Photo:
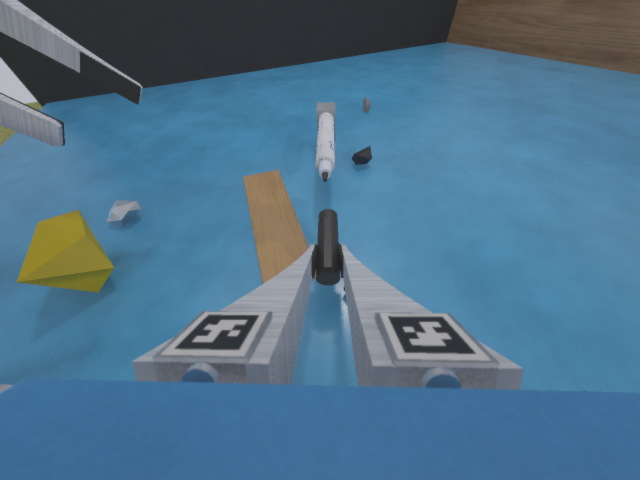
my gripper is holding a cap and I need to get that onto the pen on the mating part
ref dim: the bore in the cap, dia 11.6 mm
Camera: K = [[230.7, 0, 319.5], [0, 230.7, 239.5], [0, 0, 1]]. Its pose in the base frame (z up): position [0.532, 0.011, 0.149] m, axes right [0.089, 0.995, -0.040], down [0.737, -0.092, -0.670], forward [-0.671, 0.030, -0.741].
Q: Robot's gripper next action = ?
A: Move the cap 0.27 cm left and 1.39 cm to the near side. Then push it straight on.
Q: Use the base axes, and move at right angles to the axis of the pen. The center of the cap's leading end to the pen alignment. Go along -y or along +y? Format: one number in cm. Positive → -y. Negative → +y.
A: 0.23
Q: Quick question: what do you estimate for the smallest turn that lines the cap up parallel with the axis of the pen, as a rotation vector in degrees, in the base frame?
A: [0, 2, 0]
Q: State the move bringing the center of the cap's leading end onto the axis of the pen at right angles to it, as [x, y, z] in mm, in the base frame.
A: [-0.3, -2.3, 13.9]
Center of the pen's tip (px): (324, 180)
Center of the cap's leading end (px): (328, 216)
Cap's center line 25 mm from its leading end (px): (328, 239)
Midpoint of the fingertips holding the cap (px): (328, 252)
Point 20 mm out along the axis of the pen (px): (324, 195)
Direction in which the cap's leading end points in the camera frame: [0.02, -0.72, 0.69]
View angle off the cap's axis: 40.3 degrees
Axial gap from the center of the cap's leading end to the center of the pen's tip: 2.76 cm
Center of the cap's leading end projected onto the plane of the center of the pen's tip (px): (328, 194)
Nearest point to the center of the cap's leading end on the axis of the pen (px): (324, 201)
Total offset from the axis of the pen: 1.41 cm
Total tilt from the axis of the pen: 1.8 degrees
